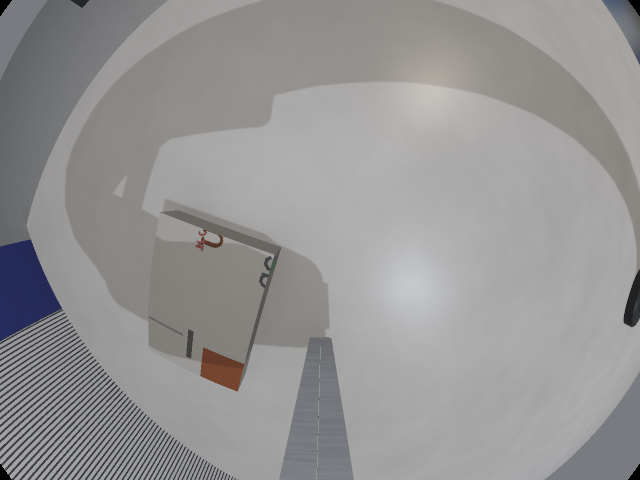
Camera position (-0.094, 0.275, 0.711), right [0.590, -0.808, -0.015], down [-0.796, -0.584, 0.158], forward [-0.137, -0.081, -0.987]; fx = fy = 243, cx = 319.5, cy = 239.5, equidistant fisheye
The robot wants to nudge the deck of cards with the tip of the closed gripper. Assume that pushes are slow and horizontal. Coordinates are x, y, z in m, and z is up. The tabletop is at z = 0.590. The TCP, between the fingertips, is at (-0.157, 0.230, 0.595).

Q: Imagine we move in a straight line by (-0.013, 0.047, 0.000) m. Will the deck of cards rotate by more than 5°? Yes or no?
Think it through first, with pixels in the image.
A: The push goes from (320, 344) to (238, 315).
In the image, it goes mostly left.
The center of mass is at (203, 306). Projected to the push's height, it's at (206, 303).
The push's line passes through the center of mass.
Pushing left, through the center of mass, slides it with almost no turn.
Answer: No
